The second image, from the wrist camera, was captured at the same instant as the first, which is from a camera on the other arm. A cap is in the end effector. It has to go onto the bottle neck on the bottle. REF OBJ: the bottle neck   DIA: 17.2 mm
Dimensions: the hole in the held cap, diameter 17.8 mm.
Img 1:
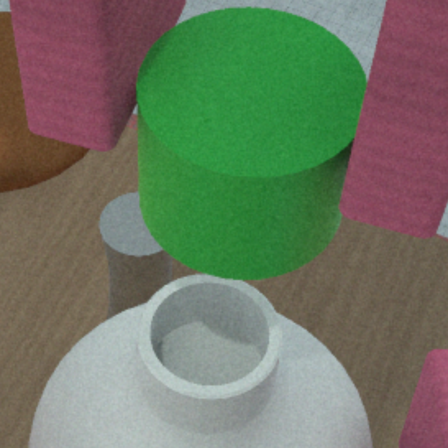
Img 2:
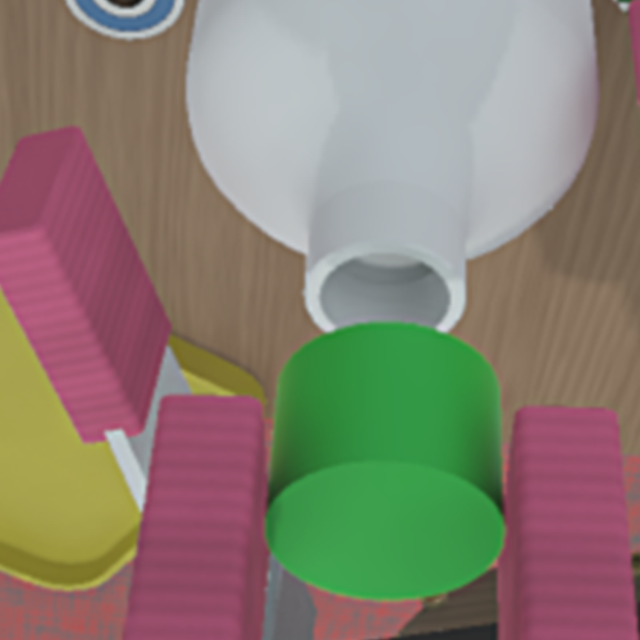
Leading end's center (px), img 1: (240, 197)
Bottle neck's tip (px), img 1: (209, 332)
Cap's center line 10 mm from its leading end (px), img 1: (247, 133)
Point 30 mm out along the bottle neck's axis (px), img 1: (222, 166)
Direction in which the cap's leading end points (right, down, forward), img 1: [0.00, 0.55, 0.83]
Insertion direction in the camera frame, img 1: [0.00, 0.55, 0.83]
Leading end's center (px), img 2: (388, 394)
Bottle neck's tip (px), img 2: (384, 299)
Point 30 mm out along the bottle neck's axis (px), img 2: (376, 530)
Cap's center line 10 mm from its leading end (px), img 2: (386, 477)
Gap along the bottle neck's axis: 18.4 mm
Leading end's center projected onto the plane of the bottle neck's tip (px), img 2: (392, 259)
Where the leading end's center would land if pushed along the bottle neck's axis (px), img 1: (230, 292)

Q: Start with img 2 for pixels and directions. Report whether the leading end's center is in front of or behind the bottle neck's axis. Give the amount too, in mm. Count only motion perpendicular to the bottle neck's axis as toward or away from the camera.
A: In front, 6.2 mm

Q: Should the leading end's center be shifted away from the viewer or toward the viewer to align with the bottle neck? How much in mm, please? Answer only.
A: Away, 6.2 mm

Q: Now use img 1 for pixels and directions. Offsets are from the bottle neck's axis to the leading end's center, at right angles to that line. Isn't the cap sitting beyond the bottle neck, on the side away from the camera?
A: Yes

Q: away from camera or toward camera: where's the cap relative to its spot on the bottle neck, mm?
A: away from camera, 5.8 mm
